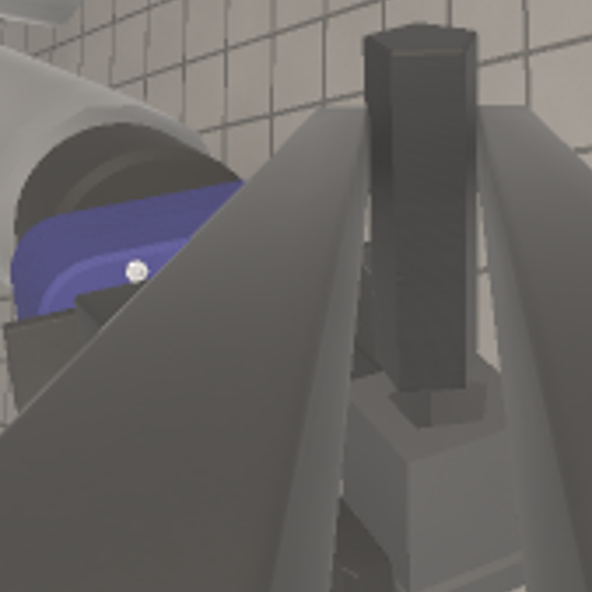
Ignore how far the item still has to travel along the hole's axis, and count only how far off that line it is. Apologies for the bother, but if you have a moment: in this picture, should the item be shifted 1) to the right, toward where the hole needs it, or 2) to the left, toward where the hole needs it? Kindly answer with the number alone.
1
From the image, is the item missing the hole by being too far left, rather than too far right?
Yes
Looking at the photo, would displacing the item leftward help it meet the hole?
No
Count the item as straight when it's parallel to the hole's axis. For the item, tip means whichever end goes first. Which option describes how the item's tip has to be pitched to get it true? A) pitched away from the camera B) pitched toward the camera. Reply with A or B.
B
